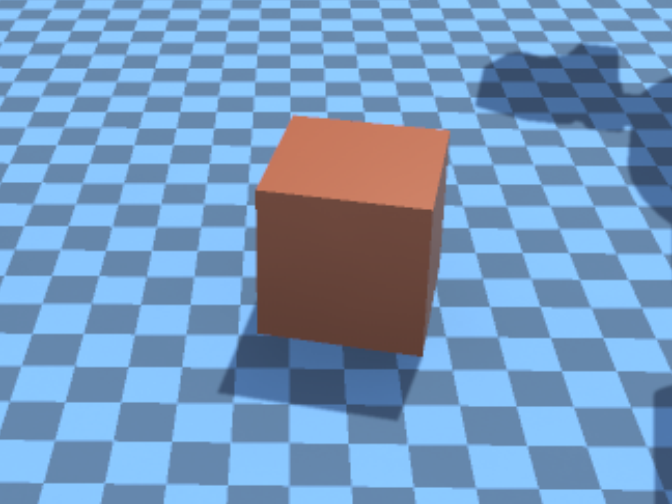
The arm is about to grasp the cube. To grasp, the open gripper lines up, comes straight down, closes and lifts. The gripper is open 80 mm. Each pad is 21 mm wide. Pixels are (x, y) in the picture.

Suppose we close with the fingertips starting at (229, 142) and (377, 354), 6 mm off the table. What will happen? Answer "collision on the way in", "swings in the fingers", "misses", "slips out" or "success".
success
